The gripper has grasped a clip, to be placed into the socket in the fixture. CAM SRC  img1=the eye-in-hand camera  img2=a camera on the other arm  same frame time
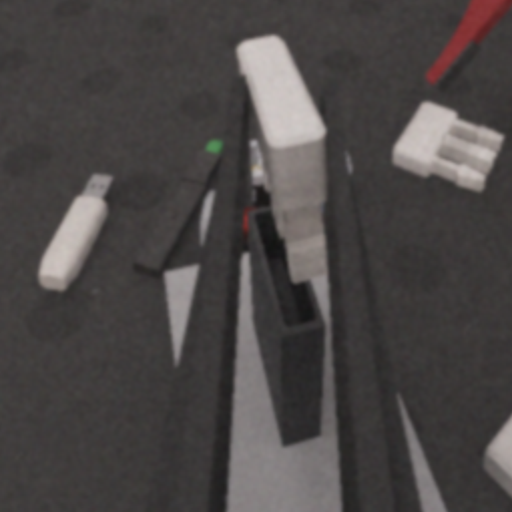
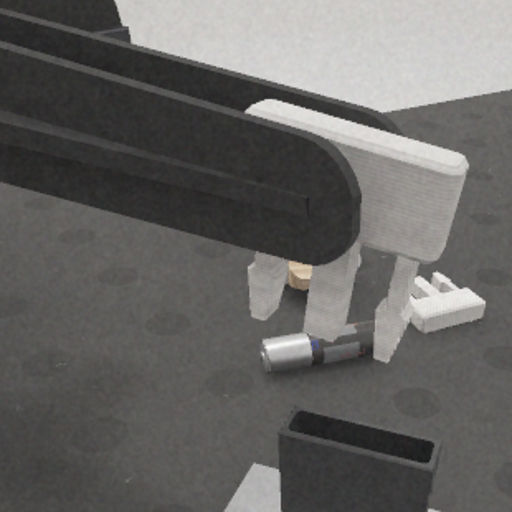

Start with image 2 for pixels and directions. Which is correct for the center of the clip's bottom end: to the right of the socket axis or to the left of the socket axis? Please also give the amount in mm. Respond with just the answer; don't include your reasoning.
8.9 mm left
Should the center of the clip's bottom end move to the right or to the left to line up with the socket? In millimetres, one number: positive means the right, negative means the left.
8.9
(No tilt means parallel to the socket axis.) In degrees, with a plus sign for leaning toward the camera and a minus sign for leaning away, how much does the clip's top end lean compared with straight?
-1.8°
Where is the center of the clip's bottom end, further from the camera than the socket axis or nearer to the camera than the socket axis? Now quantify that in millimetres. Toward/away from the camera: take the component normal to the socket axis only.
2.6 mm further
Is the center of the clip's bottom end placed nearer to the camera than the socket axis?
No
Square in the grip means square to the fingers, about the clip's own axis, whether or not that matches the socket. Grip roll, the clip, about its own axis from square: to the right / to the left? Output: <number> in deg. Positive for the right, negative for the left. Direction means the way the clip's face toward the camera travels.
13.0
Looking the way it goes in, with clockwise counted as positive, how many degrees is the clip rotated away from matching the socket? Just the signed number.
+1.8
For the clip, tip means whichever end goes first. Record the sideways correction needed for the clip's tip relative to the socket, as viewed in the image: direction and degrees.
Right, 7.2°
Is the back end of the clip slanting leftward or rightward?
It slants rightward.
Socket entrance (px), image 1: (283, 262)
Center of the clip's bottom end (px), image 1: (293, 224)
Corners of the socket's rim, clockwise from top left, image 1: (253, 213), (280, 207), (318, 319), (285, 328)
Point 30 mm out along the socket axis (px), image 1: (282, 174)
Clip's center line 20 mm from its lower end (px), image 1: (284, 149)
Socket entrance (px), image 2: (360, 436)
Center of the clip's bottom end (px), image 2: (324, 331)
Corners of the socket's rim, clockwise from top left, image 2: (298, 409), (435, 442), (428, 464), (286, 429)
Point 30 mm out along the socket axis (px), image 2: (371, 317)
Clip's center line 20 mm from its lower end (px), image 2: (341, 232)
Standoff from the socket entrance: 24.7 mm
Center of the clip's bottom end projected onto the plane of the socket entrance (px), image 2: (321, 426)
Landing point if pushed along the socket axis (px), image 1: (292, 296)
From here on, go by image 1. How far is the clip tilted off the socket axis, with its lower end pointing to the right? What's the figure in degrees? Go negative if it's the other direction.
5.3
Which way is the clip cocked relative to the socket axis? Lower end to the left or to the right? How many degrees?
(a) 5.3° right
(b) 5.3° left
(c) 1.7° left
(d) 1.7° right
a
